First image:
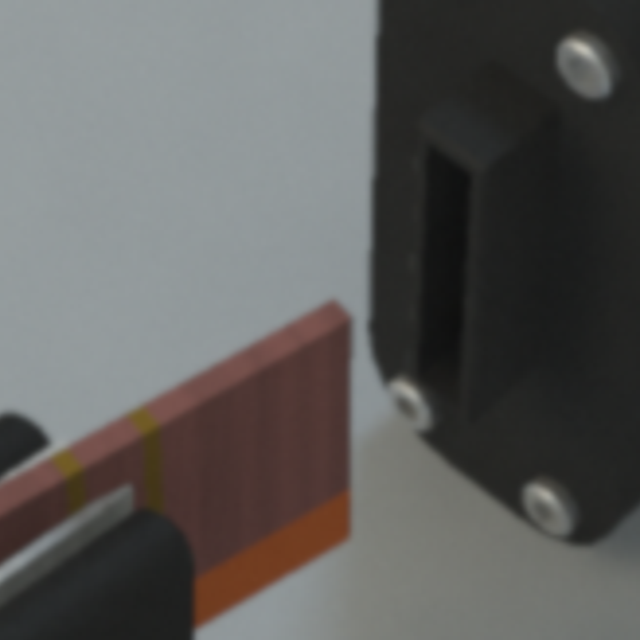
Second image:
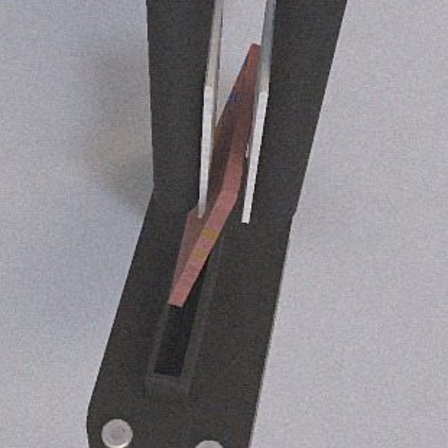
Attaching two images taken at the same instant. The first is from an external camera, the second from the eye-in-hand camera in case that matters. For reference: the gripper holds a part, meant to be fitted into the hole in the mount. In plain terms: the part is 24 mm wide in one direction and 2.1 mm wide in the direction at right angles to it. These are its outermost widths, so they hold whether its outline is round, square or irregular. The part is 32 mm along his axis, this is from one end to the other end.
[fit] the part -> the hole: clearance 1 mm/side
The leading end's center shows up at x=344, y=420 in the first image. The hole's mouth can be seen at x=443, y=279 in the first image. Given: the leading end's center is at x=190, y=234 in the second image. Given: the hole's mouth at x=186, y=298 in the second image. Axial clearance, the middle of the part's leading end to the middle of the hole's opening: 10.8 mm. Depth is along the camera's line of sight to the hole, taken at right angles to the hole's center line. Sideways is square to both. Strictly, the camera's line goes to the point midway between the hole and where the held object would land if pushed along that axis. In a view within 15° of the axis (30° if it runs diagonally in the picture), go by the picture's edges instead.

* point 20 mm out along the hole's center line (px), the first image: x=243, y=452

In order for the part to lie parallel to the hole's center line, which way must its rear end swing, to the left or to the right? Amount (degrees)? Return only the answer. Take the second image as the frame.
left, 11°

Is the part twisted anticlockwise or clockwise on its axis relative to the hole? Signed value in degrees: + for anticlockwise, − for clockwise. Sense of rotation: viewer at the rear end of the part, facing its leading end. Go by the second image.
2

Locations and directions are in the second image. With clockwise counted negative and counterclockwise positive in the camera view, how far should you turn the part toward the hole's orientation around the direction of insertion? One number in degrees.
-2°
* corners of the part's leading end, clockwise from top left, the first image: x=335, y=296, x=354, y=316, x=352, y=538, x=334, y=518

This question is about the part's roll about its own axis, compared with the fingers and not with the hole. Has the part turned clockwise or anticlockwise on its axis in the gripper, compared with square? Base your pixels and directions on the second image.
clockwise
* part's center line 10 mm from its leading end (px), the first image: x=224, y=489

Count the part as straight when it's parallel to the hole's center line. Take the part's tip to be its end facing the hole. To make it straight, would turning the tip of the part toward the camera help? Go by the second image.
Yes

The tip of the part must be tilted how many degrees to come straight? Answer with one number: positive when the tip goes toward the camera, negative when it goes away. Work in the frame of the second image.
+3°

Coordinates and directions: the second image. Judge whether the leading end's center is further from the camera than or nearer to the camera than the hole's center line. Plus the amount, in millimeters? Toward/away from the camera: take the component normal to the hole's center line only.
further, 5.0 mm

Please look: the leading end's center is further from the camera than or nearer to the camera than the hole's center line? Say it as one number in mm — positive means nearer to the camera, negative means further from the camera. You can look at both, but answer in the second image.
-5.0
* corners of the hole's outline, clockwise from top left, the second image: x=191, y=226, x=216, y=231, x=179, y=377, x=153, y=372
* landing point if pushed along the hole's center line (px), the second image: x=188, y=270
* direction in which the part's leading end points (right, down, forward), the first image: [0.81, -0.37, 0.46]
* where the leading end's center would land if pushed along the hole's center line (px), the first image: x=448, y=329
